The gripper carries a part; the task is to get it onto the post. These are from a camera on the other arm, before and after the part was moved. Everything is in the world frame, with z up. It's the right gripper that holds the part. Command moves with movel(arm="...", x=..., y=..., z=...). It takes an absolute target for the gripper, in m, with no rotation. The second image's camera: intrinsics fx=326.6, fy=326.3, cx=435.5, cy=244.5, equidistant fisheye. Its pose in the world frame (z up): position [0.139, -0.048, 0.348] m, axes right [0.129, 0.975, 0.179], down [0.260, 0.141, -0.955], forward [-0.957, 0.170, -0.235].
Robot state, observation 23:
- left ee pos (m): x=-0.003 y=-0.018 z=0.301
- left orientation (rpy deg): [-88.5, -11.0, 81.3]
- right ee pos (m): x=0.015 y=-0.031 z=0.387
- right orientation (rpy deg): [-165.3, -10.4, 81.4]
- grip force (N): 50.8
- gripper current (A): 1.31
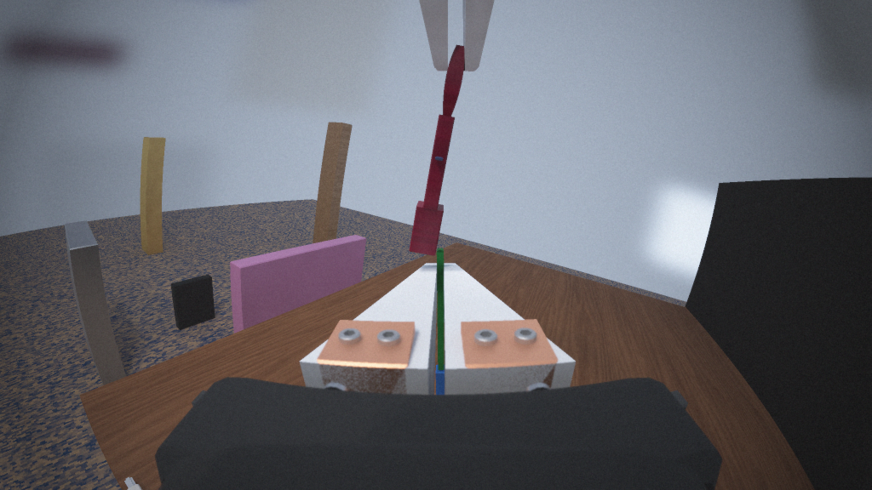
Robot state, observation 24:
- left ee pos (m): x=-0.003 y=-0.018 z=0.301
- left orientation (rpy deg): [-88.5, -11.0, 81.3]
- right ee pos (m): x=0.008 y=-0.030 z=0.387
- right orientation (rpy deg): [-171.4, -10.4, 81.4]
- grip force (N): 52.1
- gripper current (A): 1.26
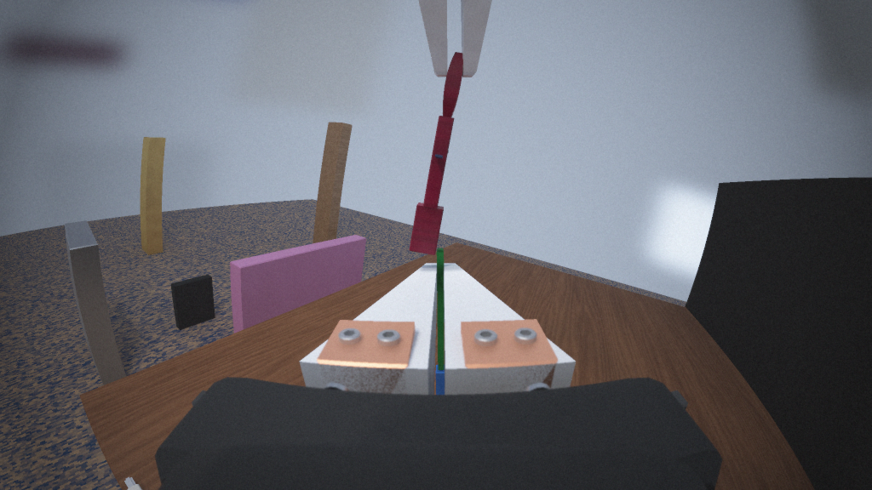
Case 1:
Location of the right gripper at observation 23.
x=0.015 y=-0.031 z=0.387
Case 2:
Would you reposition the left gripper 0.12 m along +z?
movel(arm="left", x=-0.003, y=-0.018, z=0.421)
